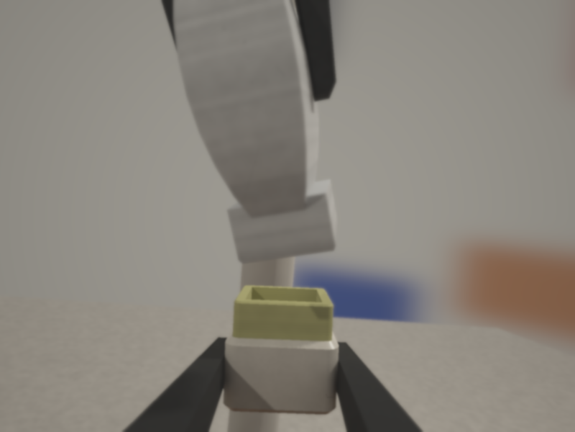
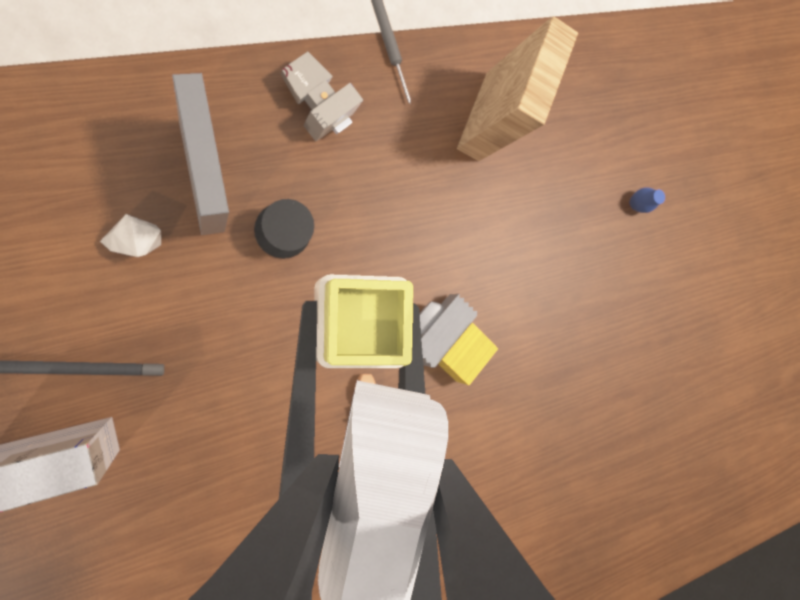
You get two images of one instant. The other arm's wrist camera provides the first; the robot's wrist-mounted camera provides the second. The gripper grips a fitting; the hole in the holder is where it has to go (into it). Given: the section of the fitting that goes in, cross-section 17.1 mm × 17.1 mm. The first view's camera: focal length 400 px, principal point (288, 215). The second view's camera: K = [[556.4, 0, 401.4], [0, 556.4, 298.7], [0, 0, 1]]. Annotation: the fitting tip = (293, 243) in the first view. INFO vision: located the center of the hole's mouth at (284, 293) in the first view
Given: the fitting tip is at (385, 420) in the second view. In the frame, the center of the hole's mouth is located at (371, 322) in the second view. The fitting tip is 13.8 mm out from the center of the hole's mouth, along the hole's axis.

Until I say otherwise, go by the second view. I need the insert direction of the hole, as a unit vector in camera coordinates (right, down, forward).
[-0.25, 0.02, 0.97]

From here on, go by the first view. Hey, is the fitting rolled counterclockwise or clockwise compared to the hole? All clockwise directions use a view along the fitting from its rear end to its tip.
clockwise

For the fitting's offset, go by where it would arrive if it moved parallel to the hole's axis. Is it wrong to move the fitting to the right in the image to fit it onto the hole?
Yes

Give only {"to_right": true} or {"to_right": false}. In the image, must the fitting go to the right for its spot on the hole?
{"to_right": false}

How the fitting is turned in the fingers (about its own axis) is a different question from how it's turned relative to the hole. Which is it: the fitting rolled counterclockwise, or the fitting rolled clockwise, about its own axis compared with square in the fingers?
clockwise

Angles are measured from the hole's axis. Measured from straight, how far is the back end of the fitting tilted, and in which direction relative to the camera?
12°, toward the camera

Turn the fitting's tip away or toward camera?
toward

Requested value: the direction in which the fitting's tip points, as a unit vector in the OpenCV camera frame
[0.19, 0.96, 0.19]

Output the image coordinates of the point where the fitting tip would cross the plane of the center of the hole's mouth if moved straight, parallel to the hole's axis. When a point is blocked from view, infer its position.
(290, 315)

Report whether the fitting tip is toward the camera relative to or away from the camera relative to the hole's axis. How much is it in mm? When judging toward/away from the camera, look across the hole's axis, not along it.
toward, 22.9 mm

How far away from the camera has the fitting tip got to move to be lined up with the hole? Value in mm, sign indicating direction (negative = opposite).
22.9

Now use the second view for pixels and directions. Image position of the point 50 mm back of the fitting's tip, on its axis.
(379, 553)

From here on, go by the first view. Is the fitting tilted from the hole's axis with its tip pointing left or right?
right

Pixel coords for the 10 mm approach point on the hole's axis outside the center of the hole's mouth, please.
(285, 253)

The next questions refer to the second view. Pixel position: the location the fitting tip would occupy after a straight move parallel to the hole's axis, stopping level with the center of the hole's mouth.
(374, 410)

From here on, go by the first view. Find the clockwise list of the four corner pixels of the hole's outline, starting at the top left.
(251, 286), (316, 289), (322, 302), (245, 299)

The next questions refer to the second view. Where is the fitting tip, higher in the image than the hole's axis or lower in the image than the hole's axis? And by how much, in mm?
lower, 22.9 mm

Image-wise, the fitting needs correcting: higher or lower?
Higher
